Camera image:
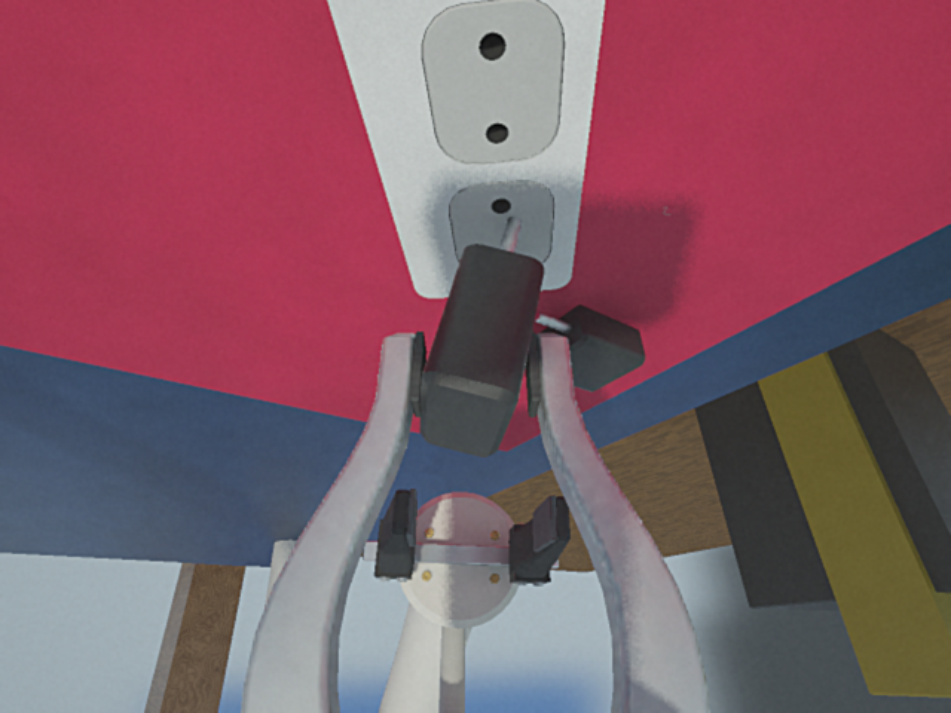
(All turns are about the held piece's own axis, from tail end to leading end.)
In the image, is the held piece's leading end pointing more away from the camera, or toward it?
Away

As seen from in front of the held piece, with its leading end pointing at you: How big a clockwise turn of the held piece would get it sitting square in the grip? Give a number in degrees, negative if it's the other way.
+6

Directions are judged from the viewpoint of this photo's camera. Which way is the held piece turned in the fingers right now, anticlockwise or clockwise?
Clockwise

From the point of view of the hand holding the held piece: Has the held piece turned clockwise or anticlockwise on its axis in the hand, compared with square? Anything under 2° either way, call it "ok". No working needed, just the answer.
Clockwise
